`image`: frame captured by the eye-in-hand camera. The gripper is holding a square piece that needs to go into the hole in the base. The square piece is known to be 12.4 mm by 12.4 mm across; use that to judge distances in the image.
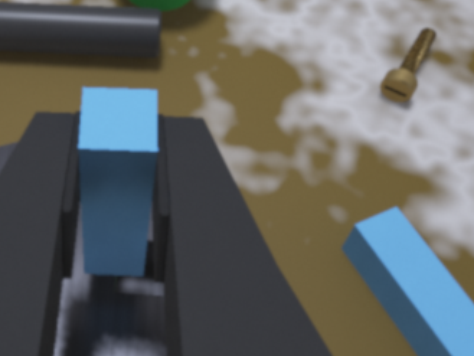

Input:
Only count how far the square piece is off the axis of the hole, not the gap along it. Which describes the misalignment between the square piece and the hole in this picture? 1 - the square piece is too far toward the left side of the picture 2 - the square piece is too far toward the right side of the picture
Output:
1
